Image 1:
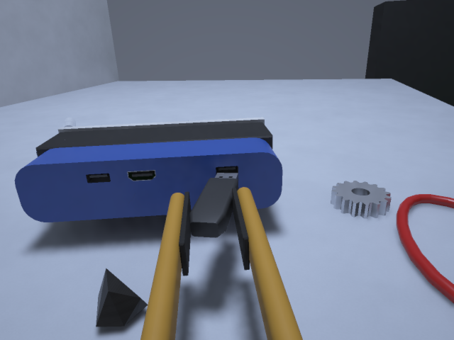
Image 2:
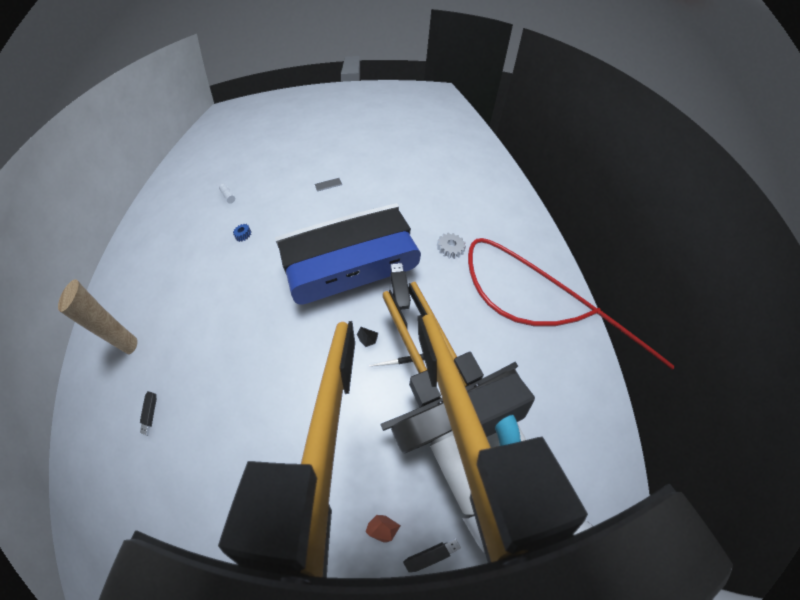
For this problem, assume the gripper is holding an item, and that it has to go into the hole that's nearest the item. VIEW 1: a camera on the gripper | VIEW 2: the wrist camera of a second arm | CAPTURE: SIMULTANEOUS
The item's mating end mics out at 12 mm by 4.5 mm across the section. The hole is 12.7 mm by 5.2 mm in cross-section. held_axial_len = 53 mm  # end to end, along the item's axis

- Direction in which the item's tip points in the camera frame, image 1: [0.18, -0.39, 0.90]
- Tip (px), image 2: x=396, y=265
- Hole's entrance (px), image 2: x=394, y=261
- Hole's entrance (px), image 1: x=227, y=170
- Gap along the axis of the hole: 4 mm
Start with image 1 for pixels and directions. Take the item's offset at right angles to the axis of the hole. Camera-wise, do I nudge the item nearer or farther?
nearer
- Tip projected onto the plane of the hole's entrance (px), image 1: x=227, y=173
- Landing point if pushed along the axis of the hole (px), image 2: x=394, y=262
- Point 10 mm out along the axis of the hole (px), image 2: x=398, y=267
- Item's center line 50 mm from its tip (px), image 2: x=403, y=304
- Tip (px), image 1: x=227, y=176
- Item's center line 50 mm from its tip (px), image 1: x=206, y=225
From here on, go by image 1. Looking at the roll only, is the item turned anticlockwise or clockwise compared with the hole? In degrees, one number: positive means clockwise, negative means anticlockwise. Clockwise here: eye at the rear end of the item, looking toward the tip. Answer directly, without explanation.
-1
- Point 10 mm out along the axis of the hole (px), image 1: x=228, y=177
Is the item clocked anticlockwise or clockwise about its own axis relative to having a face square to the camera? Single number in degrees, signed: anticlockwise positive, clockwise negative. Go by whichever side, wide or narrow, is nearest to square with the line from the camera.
+25
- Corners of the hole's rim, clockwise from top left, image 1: x=215, y=167, x=238, y=165, x=238, y=174, x=216, y=175
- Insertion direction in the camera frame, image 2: [-0.39, -0.79, 0.46]
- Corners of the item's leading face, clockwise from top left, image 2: x=390, y=264, x=401, y=263, x=401, y=265, x=390, y=266
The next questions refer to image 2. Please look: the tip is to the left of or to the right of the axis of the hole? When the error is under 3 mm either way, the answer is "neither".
neither
